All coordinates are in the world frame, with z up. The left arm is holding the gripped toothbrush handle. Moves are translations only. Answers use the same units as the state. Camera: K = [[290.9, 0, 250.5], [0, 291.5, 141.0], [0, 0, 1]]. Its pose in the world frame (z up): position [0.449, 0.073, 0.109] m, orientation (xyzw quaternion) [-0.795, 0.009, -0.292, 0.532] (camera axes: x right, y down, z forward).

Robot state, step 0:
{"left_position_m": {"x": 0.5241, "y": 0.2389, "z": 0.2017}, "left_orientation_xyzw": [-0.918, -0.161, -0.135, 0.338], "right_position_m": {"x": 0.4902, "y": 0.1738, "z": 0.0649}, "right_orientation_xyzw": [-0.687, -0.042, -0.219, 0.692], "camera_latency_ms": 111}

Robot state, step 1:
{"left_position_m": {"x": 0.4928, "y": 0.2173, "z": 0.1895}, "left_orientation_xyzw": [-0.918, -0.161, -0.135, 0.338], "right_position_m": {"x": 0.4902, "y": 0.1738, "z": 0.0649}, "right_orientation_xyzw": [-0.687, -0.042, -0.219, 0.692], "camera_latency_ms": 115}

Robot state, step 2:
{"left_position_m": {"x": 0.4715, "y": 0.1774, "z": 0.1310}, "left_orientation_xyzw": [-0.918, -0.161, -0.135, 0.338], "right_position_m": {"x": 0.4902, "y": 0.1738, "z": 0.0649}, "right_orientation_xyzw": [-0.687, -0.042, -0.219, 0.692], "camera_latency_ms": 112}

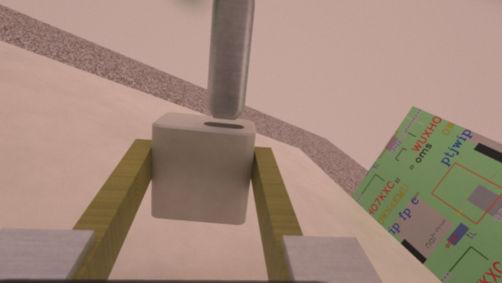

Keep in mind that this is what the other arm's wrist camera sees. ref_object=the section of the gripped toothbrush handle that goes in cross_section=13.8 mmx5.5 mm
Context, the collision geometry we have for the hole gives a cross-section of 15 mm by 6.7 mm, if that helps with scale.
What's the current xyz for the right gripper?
{"x": 0.4902, "y": 0.1738, "z": 0.0649}

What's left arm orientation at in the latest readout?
[-0.918, -0.161, -0.135, 0.338]
